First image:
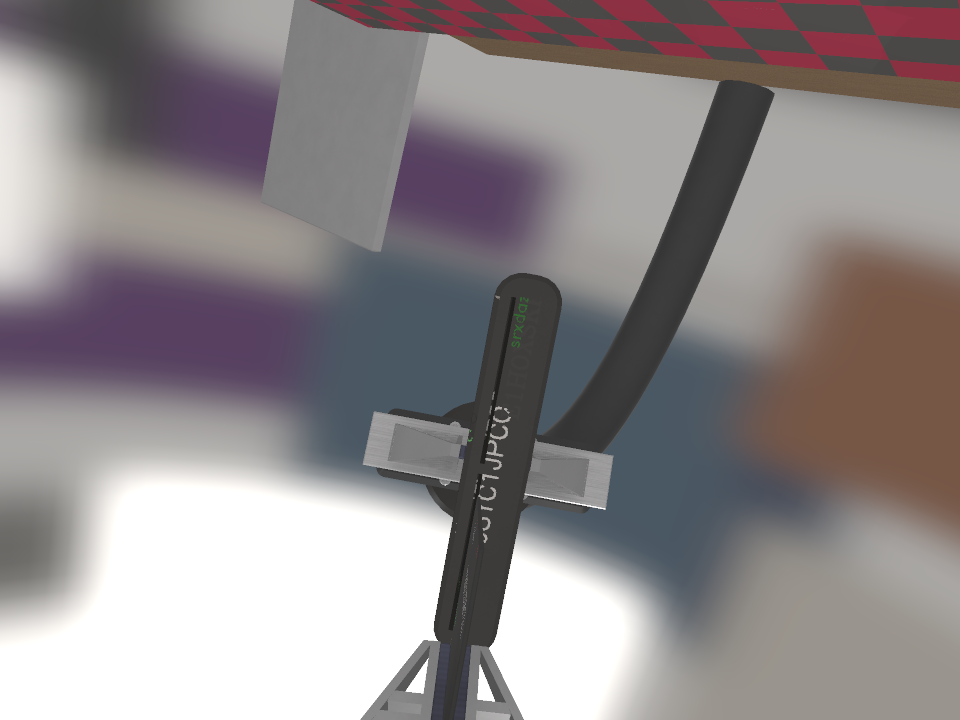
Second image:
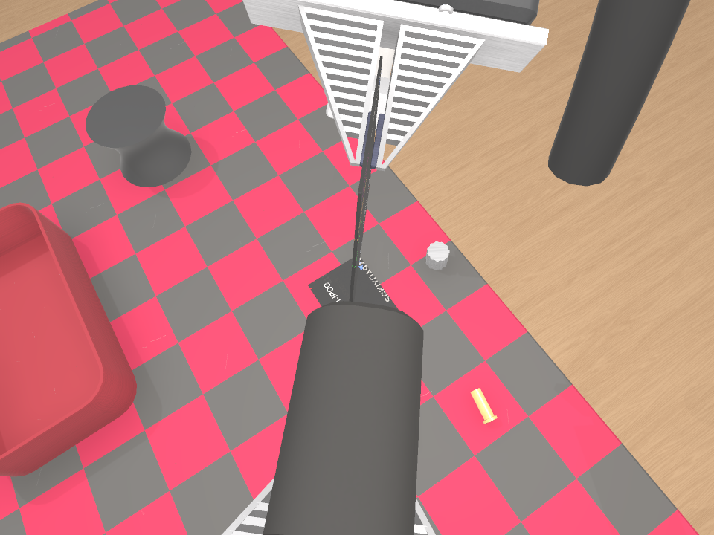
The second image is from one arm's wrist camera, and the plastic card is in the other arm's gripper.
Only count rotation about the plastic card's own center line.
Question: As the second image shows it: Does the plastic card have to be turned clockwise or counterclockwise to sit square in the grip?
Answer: Clockwise
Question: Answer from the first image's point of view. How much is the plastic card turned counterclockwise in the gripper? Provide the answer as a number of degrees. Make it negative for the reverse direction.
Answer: -4
